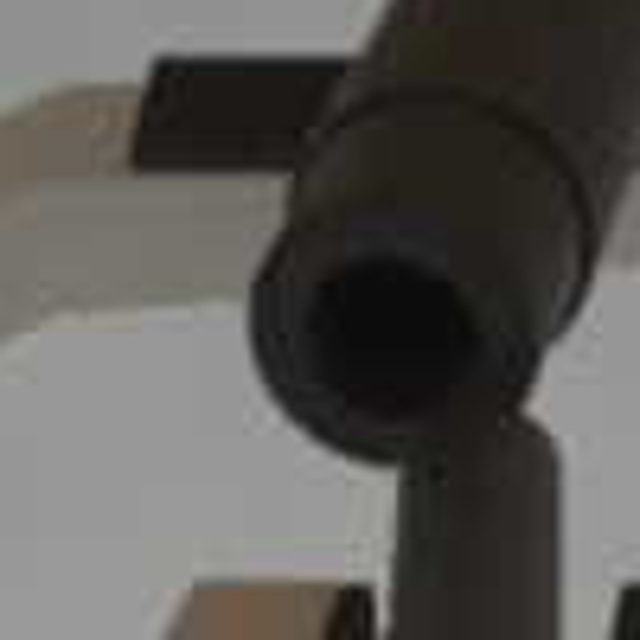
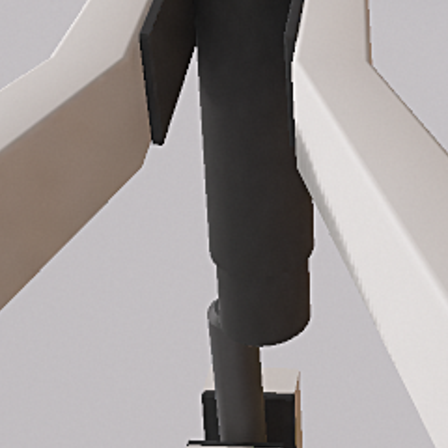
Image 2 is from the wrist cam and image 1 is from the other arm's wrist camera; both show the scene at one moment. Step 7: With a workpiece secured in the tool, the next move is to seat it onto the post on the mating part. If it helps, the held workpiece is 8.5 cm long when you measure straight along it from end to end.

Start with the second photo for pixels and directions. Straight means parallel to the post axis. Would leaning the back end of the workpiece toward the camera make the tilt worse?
No
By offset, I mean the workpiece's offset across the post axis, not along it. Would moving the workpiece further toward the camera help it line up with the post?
No
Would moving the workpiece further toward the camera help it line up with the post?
No
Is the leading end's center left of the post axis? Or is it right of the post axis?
Right
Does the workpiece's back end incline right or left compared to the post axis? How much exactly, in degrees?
1° right
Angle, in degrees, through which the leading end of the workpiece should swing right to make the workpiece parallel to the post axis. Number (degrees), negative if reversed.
1
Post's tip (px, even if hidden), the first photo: (482, 464)
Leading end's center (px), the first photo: (391, 340)
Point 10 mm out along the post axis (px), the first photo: (488, 340)
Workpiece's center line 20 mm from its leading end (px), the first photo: (494, 121)
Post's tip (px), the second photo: (231, 305)
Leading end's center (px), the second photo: (265, 319)
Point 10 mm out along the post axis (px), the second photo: (224, 233)
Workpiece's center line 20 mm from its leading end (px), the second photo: (257, 150)
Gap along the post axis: 0.8 mm
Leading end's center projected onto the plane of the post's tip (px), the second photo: (265, 325)
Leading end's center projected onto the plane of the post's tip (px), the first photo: (390, 350)
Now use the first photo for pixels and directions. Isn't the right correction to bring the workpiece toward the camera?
No
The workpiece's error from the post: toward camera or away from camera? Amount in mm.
Toward camera, 3.7 mm.
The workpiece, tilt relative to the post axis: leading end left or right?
Left
